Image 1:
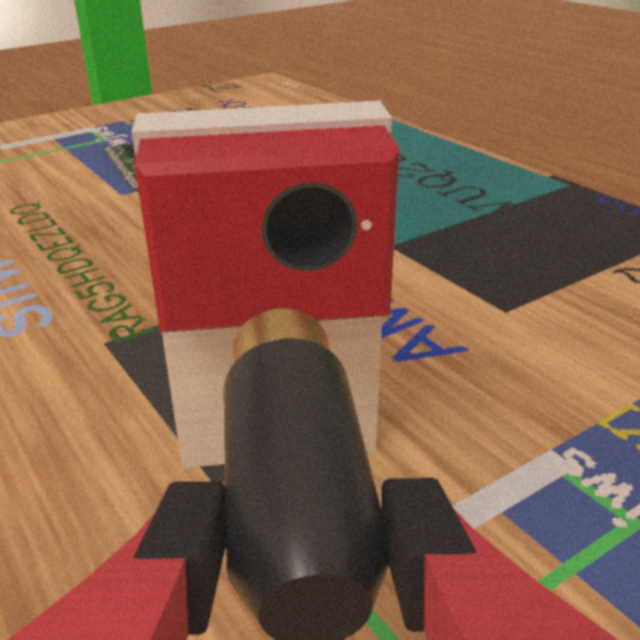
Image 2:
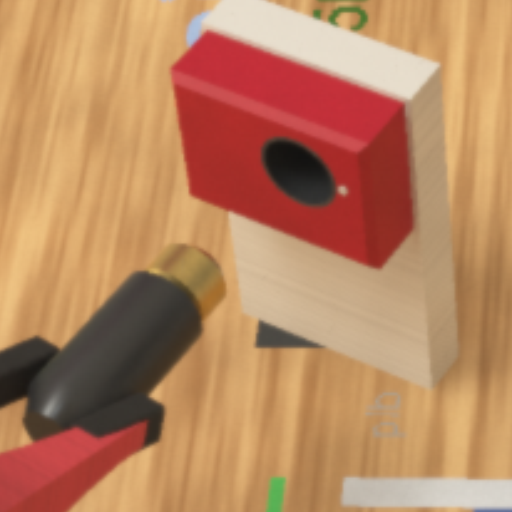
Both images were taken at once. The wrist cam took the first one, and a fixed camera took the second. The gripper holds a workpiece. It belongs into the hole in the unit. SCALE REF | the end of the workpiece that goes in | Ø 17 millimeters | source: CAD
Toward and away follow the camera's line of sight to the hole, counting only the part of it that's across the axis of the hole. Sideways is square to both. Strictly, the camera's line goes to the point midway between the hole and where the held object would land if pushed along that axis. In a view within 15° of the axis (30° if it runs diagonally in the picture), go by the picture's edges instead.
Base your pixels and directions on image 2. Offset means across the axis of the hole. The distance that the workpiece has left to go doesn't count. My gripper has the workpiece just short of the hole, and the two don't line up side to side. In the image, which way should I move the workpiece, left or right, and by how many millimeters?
Right, 2 mm
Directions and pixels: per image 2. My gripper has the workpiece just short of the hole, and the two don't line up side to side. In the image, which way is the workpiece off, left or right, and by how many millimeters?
Left, 2 mm
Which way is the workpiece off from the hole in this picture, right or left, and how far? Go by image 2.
Left, 2 mm
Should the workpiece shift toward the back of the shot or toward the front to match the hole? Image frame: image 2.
Toward the front
